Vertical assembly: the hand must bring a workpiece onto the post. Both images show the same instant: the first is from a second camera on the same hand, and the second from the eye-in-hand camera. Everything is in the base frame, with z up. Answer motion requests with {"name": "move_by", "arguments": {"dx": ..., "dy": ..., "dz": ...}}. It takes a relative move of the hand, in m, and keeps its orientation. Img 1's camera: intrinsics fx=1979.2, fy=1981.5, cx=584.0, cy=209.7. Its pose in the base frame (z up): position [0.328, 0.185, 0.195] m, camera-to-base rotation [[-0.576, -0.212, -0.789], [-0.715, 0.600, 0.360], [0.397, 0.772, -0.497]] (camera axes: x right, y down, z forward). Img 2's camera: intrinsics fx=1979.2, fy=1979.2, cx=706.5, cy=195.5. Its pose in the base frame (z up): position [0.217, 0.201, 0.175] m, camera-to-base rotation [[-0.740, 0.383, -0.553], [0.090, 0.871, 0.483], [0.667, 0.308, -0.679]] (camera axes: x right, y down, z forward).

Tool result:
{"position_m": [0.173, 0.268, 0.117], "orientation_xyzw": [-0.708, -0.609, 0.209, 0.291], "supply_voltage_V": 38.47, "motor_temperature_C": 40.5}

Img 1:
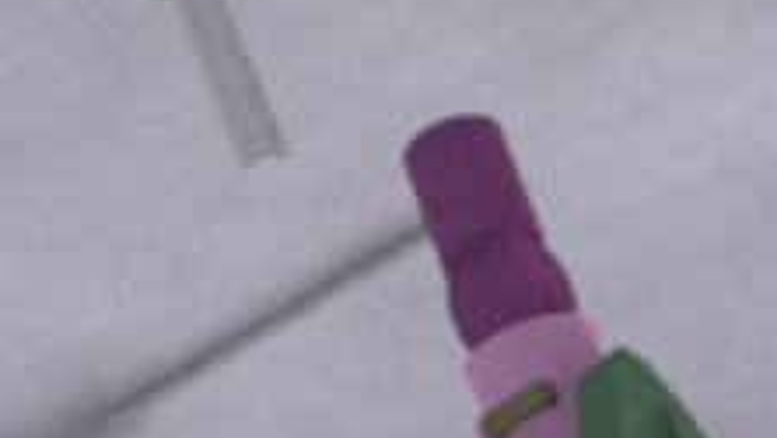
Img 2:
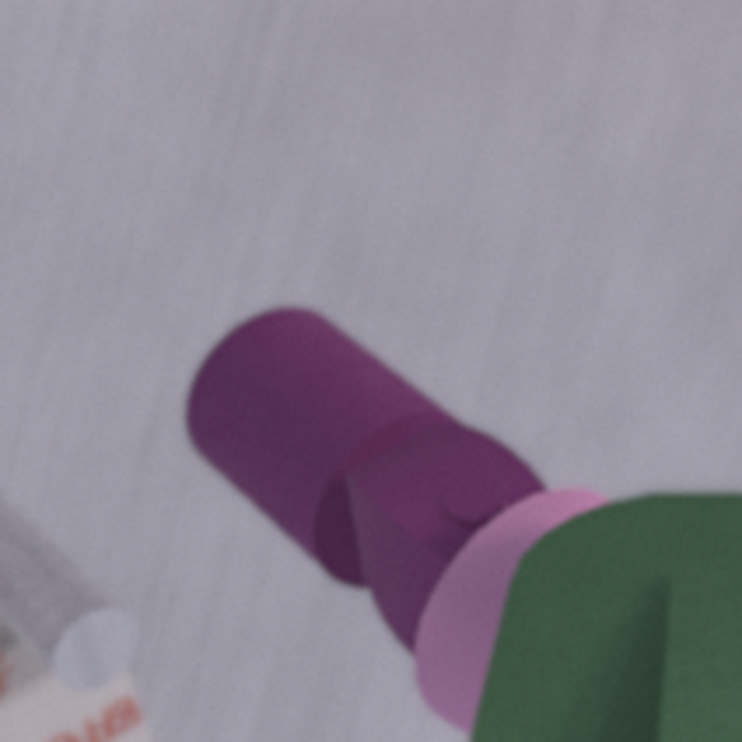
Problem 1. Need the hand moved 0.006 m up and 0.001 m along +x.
{"name": "move_by", "arguments": {"dx": 0.001, "dy": 0.000, "dz": 0.006}}
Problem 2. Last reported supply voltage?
38.47 V
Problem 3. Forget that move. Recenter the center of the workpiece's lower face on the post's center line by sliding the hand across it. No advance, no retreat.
{"name": "move_by", "arguments": {"dx": 0.013, "dy": 0.013, "dz": 0.000}}
